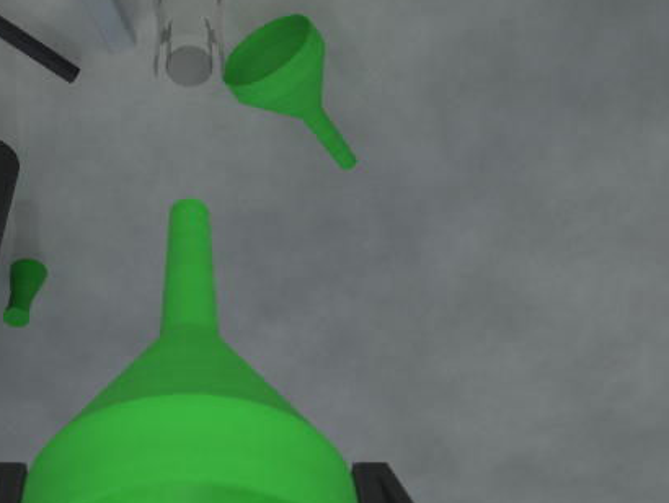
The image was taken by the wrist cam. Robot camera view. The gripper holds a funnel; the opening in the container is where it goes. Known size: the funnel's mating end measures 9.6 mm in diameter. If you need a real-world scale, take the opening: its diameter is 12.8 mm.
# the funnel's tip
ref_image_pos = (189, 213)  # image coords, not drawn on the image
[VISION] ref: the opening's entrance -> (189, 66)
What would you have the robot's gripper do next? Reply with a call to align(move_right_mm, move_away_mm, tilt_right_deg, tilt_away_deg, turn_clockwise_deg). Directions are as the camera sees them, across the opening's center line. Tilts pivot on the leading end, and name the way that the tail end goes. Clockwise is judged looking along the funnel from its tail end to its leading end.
align(-0.1, -0.8, 0, 0, 0)
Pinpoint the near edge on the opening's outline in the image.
(189, 45)
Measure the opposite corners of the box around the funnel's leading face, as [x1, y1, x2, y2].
[170, 198, 208, 228]
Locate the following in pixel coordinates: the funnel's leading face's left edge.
(169, 213)
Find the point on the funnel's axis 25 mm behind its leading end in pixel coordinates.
(189, 310)
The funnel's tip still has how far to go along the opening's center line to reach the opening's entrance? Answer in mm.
59.9 mm
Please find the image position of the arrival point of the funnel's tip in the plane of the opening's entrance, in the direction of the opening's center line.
(189, 69)
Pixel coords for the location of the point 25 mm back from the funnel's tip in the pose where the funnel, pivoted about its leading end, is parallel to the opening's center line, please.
(189, 310)
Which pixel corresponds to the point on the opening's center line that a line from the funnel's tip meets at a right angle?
(189, 210)
